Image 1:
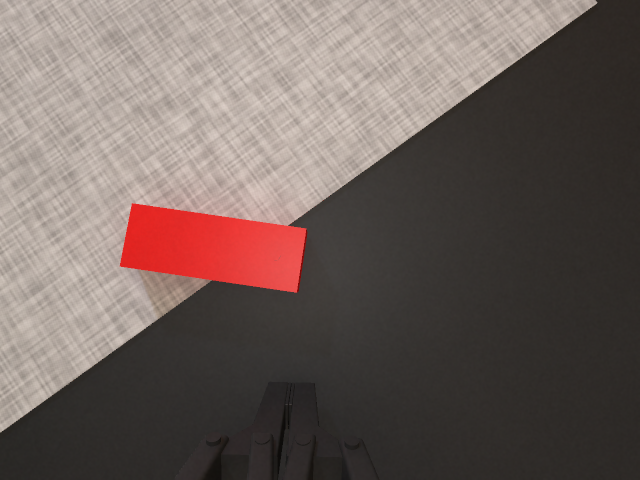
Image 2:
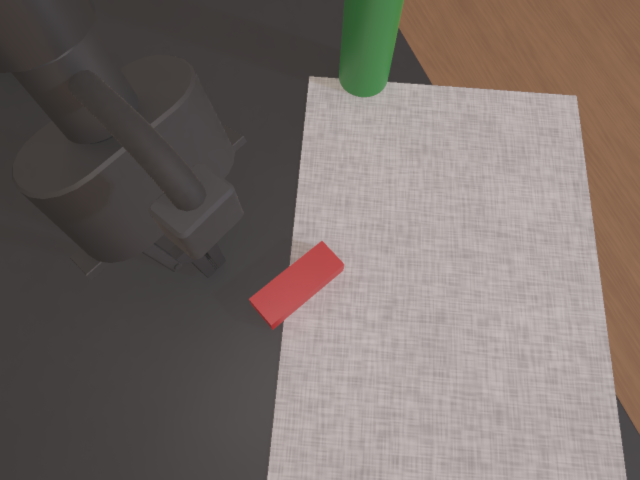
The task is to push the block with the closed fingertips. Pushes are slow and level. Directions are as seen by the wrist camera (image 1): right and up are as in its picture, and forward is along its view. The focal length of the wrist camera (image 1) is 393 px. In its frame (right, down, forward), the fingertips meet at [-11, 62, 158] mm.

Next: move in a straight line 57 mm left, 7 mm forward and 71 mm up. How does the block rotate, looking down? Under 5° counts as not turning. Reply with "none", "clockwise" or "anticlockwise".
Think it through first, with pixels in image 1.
The push goes from [291, 394] to [157, 218].
In image 1, it goes mostly up.
The center of mass is at [218, 248].
The push's line passes left of the center of mass.
Pushing up, left of the center of mass, turns it clockwise.
Answer: clockwise
